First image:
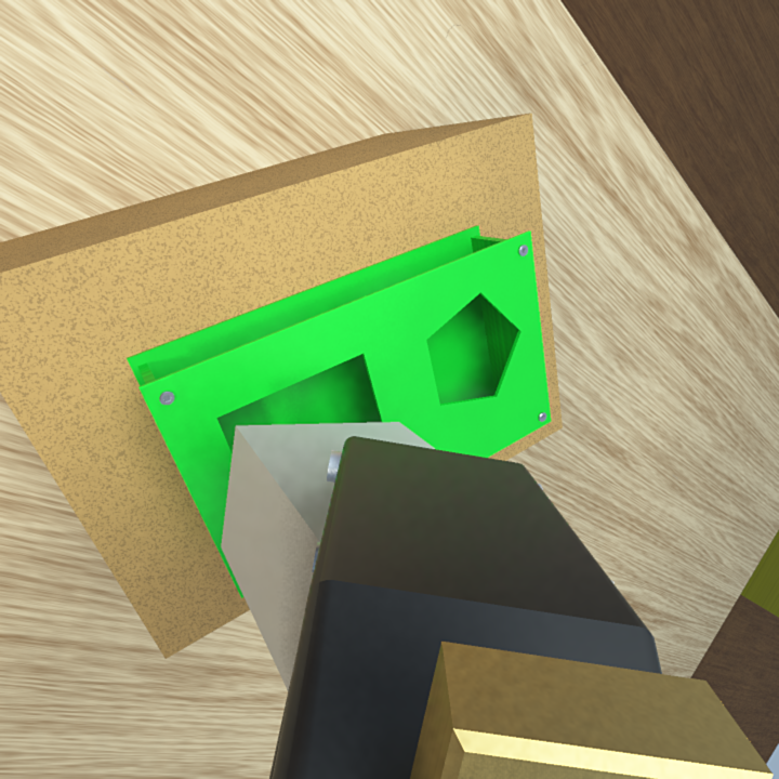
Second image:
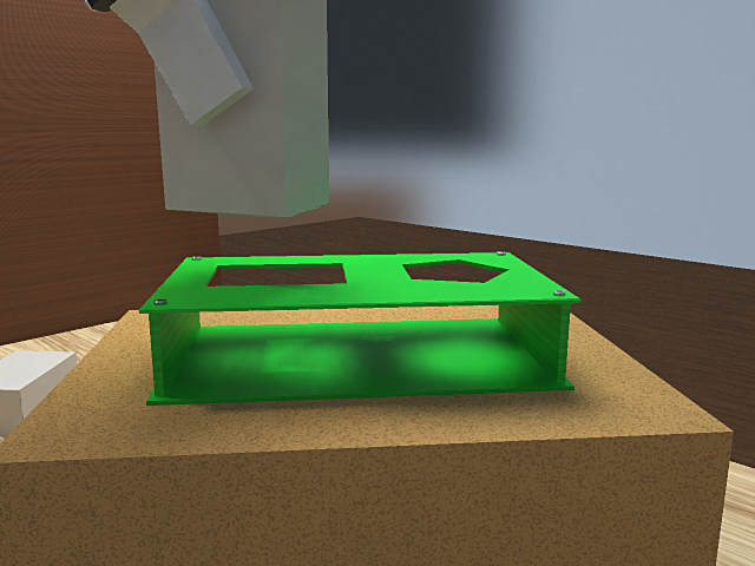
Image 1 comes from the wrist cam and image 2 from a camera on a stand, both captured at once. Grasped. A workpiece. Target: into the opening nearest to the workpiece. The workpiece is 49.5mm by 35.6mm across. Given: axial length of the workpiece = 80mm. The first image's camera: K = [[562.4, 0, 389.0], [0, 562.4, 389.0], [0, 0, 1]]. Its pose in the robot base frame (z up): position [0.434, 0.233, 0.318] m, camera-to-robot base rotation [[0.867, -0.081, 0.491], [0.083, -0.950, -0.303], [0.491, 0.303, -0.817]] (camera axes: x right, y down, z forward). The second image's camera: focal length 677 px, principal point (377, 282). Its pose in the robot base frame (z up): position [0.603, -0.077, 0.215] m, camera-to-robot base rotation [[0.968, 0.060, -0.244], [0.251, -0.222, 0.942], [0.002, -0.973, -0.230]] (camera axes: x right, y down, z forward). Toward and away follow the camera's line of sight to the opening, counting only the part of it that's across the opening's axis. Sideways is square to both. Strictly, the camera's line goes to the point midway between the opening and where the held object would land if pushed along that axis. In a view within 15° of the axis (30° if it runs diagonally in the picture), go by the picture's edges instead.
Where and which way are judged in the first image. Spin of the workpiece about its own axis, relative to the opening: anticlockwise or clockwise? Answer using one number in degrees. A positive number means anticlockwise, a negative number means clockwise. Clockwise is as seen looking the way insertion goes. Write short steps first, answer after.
Across its tip, its midline runs from (229, 487) to (386, 474)
Matched to the opening, that would run from (234, 522) to (385, 443)
So it's rolled about 26° clockwise
Answer: -26
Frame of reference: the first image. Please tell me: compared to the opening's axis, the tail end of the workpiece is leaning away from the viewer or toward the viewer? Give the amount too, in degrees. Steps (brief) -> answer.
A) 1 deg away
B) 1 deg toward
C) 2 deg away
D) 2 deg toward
If it were straight, the workpiece would be seen about 35° from end-on
It's seen about 37° from end-on
Its tail end leans 37 - 35 = 2° away from the viewer, so its tip points toward the viewer
Answer: C
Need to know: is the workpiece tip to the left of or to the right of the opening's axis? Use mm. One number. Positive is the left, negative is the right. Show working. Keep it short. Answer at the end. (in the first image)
Tip at (314, 480), opening at (310, 432)
Gap along the axis ≈ 26.1 mm
Pushed straight in, it lands at (283, 445)
Its miss has a component of 28.7 px to the left
Scale that way ≈ 3.1 px/mm
Offset = 28.7 / 3.1 = 9.3 mm
Answer: 9.3
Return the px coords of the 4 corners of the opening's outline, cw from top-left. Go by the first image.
(216, 417), (363, 353), (388, 445), (257, 513)
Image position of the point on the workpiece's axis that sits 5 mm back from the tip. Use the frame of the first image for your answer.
(321, 489)
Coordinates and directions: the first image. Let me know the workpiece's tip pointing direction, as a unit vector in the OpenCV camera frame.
[-0.50, -0.34, 0.80]
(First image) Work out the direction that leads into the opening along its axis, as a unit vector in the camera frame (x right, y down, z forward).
[-0.49, -0.30, 0.82]
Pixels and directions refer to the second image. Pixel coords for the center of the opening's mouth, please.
(278, 273)
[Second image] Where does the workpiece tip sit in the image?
(249, 206)
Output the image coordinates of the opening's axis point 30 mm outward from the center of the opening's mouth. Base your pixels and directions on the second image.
(276, 196)
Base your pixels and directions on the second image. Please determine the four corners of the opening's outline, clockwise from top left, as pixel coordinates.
(217, 265), (342, 263), (347, 283), (203, 286)
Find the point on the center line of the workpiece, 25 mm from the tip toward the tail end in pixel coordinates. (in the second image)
(246, 139)
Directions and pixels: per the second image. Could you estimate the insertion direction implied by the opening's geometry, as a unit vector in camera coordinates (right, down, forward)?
[0.00, 0.97, 0.23]
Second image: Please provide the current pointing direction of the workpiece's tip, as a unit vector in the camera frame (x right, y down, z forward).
[-0.01, 0.96, 0.27]
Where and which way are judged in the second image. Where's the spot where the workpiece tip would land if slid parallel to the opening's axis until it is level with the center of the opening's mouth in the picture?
(252, 274)
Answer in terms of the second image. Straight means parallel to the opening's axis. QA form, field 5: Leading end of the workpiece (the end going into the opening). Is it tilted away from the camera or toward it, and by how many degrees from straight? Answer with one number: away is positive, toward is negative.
2°
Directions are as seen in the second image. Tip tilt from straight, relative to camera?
2° away from the camera.
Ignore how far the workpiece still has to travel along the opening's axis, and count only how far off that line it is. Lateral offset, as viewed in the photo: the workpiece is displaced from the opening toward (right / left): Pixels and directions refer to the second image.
Left
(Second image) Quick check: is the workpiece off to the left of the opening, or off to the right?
It's off to the left.
